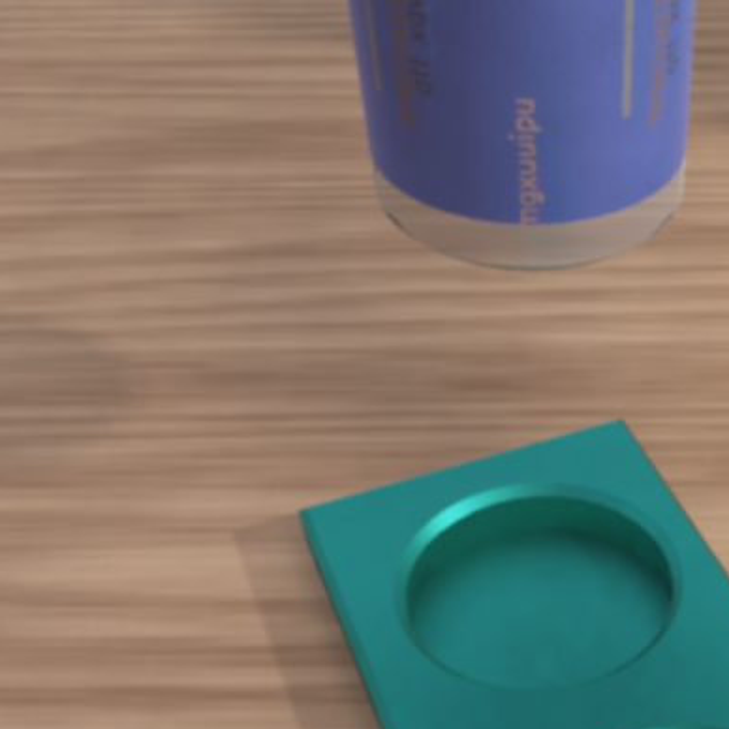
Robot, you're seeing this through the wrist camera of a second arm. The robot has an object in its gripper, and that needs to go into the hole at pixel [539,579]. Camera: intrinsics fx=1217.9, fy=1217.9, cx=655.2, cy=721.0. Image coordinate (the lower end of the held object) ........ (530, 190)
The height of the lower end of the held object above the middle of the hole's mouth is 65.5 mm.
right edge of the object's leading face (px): (669, 187)
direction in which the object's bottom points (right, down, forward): [-0.04, 0.60, 0.80]
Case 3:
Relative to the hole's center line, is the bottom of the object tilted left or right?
left
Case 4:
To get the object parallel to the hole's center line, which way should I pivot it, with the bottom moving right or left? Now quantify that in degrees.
right, 2 deg
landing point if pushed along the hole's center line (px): (553, 478)
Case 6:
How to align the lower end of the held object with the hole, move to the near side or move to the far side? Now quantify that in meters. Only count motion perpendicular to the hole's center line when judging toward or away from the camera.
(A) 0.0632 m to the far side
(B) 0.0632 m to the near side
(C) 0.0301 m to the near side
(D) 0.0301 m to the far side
C
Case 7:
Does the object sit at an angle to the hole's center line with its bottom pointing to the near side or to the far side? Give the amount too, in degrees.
far side, 1 deg
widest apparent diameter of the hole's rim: 269 px
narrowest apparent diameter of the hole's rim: 193 px
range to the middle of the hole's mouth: 24.9 cm
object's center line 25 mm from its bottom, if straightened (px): (519, 39)
